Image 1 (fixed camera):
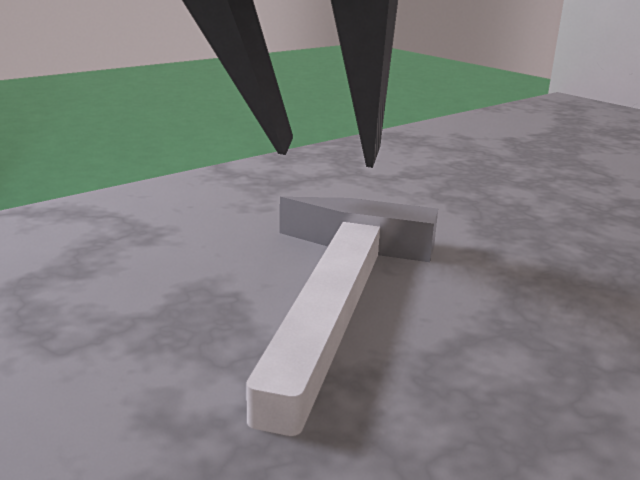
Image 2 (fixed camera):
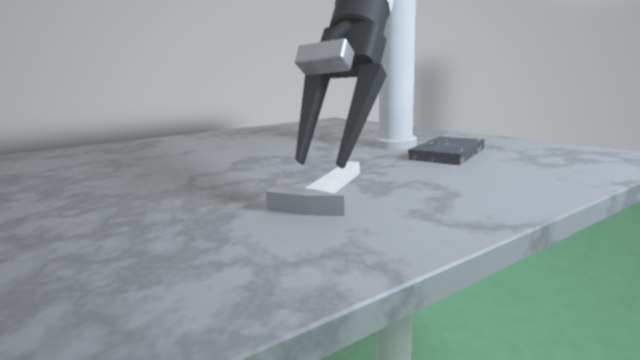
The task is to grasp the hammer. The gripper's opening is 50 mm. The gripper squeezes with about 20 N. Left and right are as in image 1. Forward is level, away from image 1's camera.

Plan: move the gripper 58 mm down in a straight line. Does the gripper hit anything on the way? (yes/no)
yes
